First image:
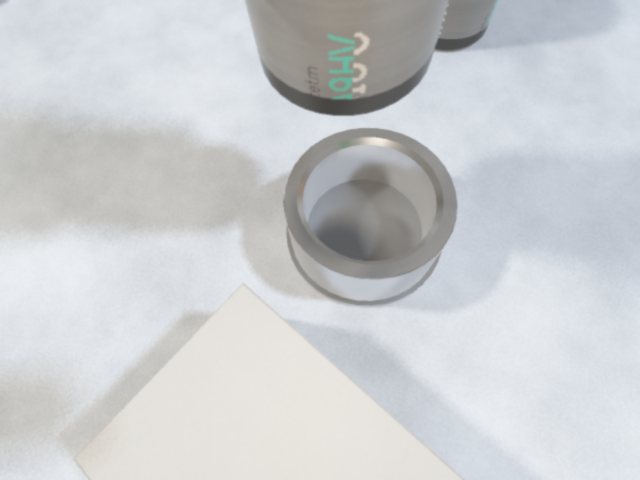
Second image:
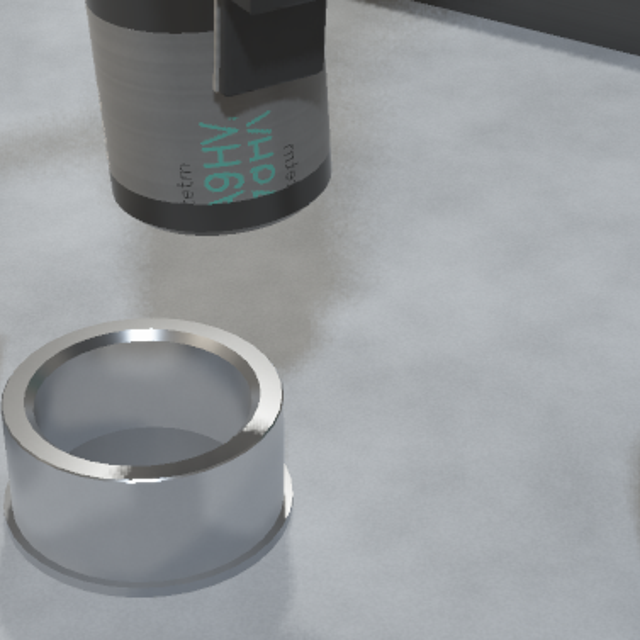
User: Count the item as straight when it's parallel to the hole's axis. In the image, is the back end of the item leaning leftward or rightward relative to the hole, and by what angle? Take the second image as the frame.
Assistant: Leftward, 4°
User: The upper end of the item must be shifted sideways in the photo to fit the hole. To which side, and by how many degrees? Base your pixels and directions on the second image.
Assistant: Right, 4°
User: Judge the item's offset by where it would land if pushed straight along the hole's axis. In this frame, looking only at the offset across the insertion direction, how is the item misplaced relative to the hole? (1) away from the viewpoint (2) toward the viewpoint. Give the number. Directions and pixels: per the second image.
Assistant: 1
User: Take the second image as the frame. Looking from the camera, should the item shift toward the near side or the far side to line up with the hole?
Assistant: Near side
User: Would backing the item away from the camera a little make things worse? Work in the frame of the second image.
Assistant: Yes
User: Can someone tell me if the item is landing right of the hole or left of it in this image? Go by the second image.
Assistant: It's landing right of it.
